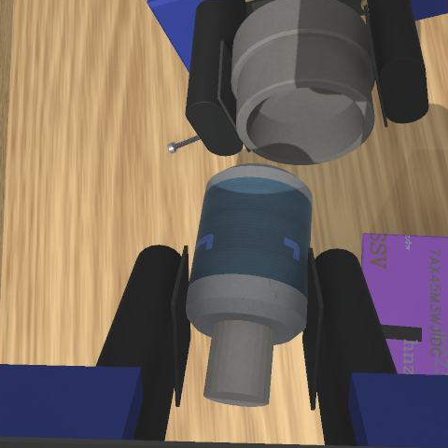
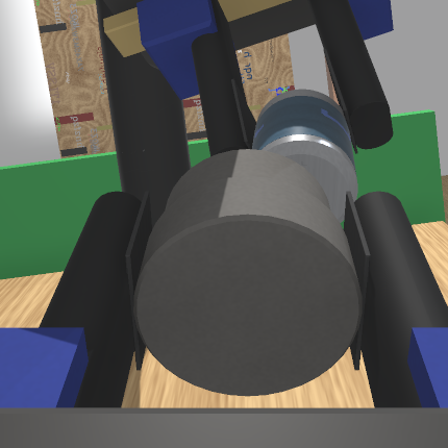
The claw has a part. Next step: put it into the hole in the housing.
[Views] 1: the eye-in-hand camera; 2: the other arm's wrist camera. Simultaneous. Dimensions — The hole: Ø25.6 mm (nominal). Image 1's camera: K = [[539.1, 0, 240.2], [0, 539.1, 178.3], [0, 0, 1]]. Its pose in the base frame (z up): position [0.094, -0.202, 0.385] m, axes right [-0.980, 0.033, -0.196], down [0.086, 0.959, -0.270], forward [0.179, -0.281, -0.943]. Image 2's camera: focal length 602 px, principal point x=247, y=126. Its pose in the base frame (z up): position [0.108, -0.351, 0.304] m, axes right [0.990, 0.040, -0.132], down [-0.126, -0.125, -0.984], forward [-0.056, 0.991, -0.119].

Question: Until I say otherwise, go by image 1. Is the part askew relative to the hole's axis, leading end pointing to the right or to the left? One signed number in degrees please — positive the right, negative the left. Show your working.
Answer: Leading end at x=259, y=188
30 mm back along its center line: x=244, y=325
If it were straight, that would be at x=258, y=326
The difference has a component of 14.3 px to the left
At about 5.42 px/mm, that's 14.3 / 5.42 = 2.6 mm
Its back end leans asin(2.6 / 30) = 5° that way, so its leading end points to the right
=> 5
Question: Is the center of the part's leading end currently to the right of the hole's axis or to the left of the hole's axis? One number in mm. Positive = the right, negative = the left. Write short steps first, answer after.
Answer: Leading end at x=259, y=188, hole at x=304, y=127
Gap along the axis ≈ 12.7 mm
Pushed straight in, it lands at x=259, y=140
Its miss has a component of 45.1 px to the left
Scale that way ≈ 4.5 px/mm
Offset = 45.1 / 4.5 = 10.0 mm
=> -10.0
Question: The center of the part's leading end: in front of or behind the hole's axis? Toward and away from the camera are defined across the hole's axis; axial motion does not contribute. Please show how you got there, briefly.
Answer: Image 1: leading end at x=259, y=188, hole at x=304, y=127
Image 2: leading end at x=301, y=195, hole at x=247, y=223
Let g be the gap along the axis, d the offset away from image 1's camera, and s the offset to the right in image 1
s ≈ -10.0 mm
In image 1 it looks 12.3 mm out along the axis: 0.79 g + 0.62 d + 0.03 s = 12.3
In image 2 it looks 5.6 mm out along the axis: 0.54 g - 0.81 d - 0.22 s = 5.6
Solving: g = 12.6 mm, d = 4.2 mm
=> Behind
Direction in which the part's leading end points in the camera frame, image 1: [0.11, -0.83, 0.54]
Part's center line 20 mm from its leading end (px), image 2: x=301, y=149
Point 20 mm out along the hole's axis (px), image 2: x=247, y=170
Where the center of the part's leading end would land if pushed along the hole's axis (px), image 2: x=307, y=230
